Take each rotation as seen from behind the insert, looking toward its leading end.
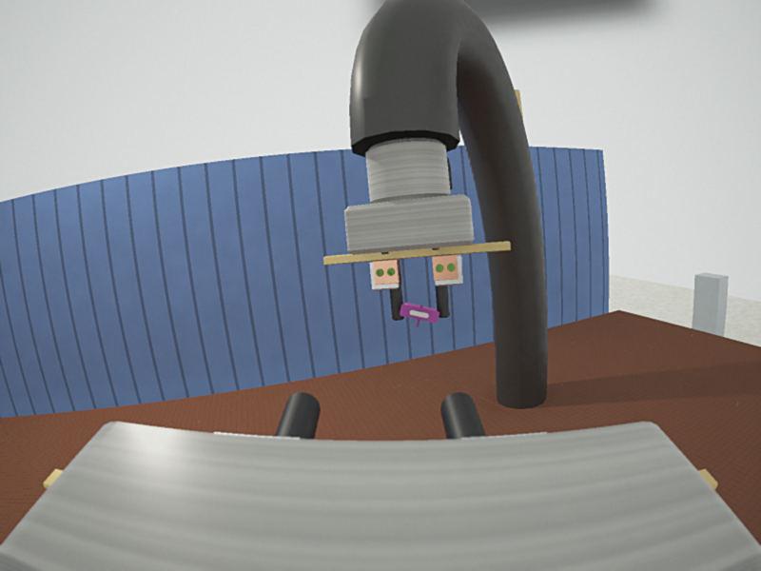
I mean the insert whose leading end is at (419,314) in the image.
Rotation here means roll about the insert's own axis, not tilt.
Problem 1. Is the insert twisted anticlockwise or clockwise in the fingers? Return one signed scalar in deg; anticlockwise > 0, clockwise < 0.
16
